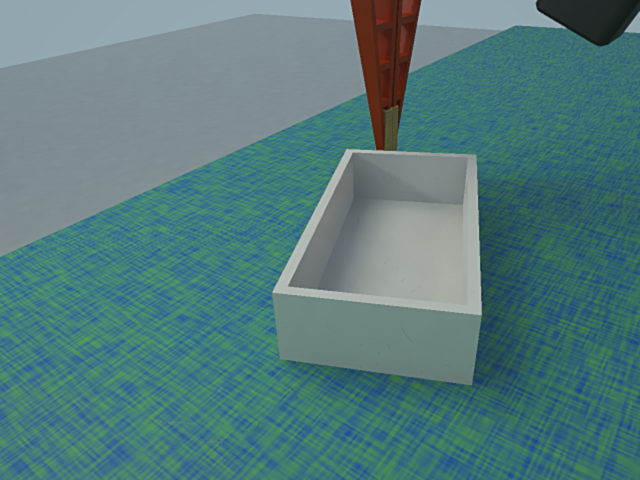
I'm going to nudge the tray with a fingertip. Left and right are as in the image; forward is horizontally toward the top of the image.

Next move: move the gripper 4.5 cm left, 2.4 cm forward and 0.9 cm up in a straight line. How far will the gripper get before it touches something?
All the way
